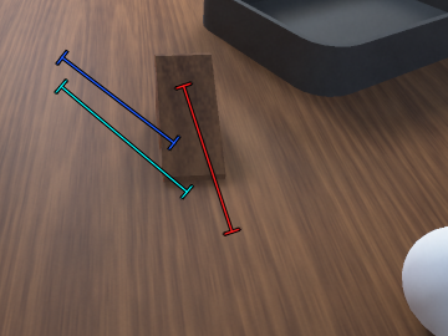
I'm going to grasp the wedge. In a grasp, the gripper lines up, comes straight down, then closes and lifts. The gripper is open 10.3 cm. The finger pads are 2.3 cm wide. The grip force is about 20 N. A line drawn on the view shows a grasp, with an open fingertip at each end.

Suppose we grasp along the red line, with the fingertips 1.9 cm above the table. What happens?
A finger hits the wedge on the way in.
